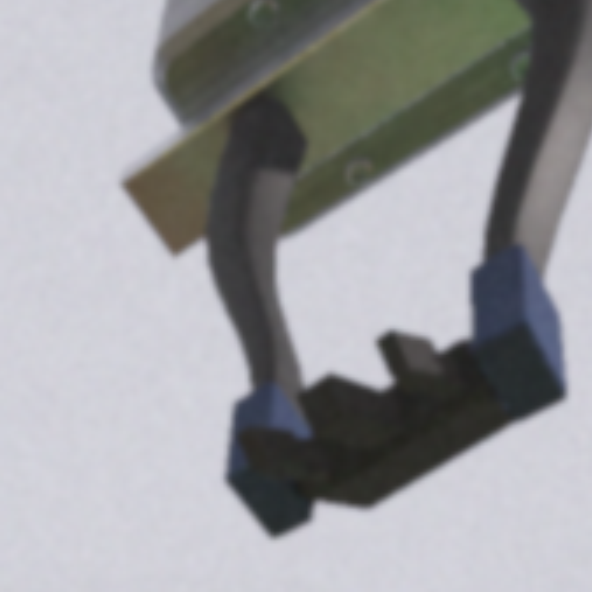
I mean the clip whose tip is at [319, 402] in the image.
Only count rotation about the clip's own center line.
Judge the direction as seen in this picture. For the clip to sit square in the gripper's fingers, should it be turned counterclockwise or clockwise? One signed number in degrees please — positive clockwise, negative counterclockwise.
5.5
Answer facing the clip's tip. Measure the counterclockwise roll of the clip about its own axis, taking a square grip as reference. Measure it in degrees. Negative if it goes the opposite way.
5.5
